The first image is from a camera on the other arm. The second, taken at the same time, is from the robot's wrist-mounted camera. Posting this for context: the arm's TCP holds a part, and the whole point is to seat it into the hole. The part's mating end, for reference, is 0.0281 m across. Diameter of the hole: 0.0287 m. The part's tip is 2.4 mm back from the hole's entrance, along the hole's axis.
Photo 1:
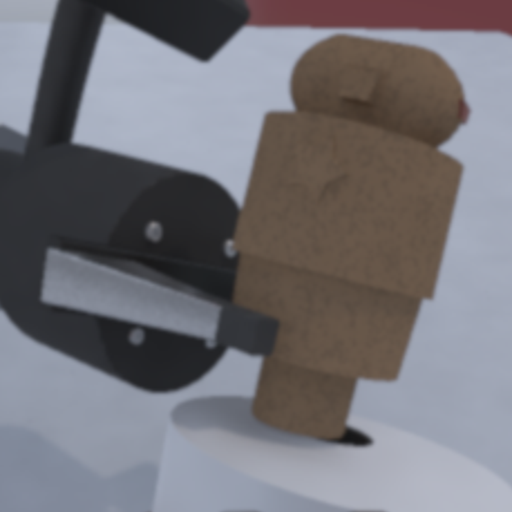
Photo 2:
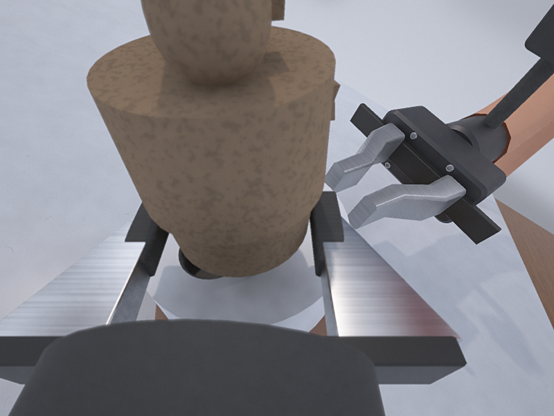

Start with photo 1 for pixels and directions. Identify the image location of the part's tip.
[297, 424]

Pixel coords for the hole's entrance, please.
[326, 429]

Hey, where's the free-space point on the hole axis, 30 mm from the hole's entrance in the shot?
[351, 333]

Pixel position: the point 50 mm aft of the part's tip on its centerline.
[339, 247]

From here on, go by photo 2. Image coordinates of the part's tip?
[247, 247]

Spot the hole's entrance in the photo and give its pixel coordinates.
[213, 248]

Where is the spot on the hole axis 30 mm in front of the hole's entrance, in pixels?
[199, 200]

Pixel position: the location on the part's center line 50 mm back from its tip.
[232, 152]

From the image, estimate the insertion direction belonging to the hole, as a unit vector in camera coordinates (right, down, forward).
[0.00, 0.68, 0.73]

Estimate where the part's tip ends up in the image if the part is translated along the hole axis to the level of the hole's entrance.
[248, 250]

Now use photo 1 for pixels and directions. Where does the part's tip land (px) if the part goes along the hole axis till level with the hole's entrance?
[295, 431]

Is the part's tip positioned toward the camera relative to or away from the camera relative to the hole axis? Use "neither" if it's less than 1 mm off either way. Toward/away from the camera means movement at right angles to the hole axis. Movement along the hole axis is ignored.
toward

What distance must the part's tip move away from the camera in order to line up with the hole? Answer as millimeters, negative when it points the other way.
12.6

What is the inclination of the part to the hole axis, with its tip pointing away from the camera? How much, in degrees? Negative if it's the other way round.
-1

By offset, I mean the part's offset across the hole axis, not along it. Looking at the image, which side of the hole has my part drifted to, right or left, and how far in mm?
Left, 9.0 mm

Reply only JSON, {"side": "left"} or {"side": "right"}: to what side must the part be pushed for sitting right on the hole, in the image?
{"side": "right"}

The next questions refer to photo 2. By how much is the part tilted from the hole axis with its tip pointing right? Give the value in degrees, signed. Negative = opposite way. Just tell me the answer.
1
